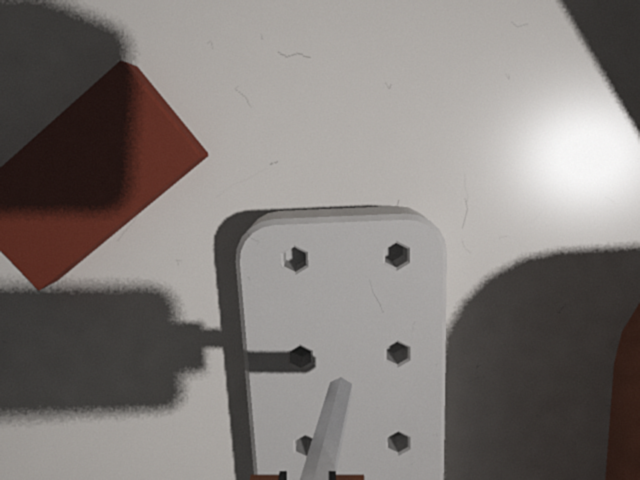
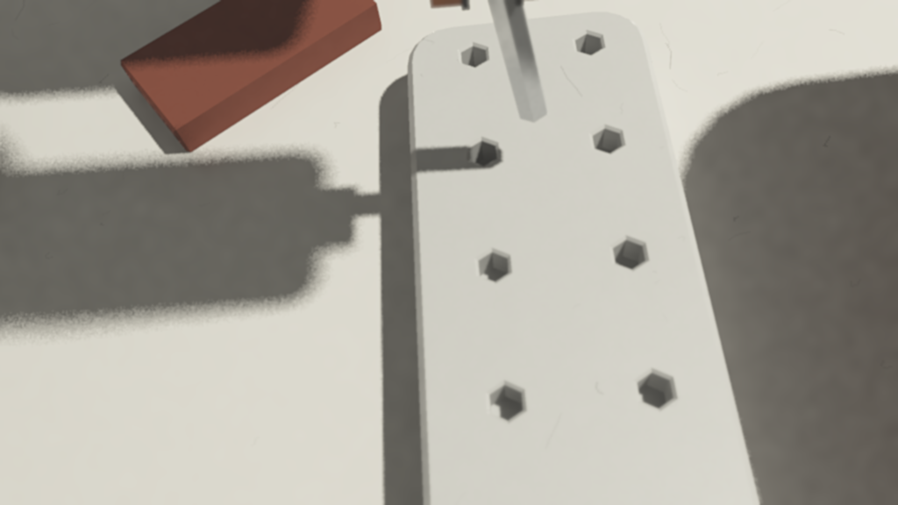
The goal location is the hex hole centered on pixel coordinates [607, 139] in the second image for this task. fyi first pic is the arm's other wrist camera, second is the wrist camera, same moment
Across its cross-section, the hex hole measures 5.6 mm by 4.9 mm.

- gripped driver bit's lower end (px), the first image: (341, 388)
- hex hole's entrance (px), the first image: (397, 354)
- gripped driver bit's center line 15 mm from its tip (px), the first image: (330, 431)
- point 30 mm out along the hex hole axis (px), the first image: (425, 436)
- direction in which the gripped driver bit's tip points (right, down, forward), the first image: [0.16, -0.19, 0.97]
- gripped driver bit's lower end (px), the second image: (533, 111)
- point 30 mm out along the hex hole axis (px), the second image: (626, 10)
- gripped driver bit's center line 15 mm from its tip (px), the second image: (517, 46)
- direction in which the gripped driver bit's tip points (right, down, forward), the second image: [0.25, 0.48, 0.84]
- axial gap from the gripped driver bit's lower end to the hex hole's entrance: 11.4 mm
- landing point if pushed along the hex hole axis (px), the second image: (533, 152)
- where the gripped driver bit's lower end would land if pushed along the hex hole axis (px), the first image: (339, 361)
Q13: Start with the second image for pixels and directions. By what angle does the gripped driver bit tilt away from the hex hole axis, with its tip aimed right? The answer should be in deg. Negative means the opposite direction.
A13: 9
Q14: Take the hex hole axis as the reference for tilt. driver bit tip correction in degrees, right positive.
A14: -9
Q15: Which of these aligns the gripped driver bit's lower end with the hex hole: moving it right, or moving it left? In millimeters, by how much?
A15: 12.7 mm right
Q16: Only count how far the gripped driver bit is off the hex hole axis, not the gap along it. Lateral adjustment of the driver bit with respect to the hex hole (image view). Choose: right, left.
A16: Right
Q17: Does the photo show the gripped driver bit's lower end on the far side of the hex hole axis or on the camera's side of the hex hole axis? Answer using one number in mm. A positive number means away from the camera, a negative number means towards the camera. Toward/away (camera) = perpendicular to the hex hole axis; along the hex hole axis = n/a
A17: -3.9
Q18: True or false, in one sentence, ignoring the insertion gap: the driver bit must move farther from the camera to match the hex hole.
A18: True, it must move farther from the camera.
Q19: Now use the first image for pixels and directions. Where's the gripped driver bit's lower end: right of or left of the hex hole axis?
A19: left
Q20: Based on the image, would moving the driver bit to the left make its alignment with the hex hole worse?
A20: Yes
